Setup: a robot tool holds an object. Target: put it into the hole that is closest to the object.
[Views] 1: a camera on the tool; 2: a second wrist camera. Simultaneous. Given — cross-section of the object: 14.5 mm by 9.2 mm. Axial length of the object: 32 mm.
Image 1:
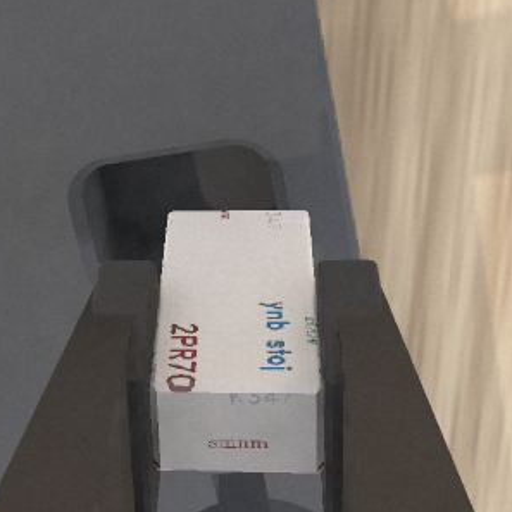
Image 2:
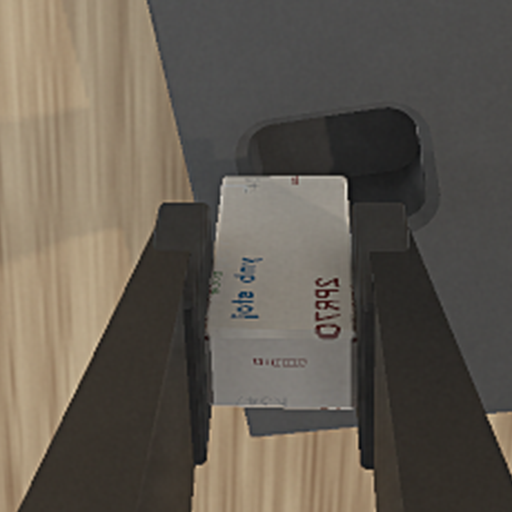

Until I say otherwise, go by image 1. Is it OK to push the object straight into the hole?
Not yet. Twist the object 9° counterclockwise, as seen from its rear end. Shift the object 6.3 mm left. Then push it straight in.
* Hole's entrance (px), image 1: (181, 223)
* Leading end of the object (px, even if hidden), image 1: (238, 246)
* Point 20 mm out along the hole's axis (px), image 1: (171, 320)
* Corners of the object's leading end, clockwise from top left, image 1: (174, 213), (302, 212), (303, 279), (177, 279)
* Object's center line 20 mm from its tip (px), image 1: (237, 352)
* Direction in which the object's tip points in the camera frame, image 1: [0.13, -0.40, 0.91]
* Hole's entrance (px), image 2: (337, 177)
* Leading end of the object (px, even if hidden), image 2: (284, 207)
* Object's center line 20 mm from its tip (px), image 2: (282, 302)
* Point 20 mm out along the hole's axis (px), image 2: (342, 265)
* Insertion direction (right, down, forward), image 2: [0.13, -0.39, 0.91]
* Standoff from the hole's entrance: 6.4 mm
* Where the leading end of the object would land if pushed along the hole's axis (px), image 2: (285, 182)
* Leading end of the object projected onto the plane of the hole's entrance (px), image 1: (239, 218)
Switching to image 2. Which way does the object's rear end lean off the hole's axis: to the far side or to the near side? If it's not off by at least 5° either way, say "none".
none
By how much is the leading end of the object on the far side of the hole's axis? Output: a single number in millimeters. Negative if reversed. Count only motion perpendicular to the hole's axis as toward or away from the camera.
0.6
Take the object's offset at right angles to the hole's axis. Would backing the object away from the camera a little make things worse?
Yes
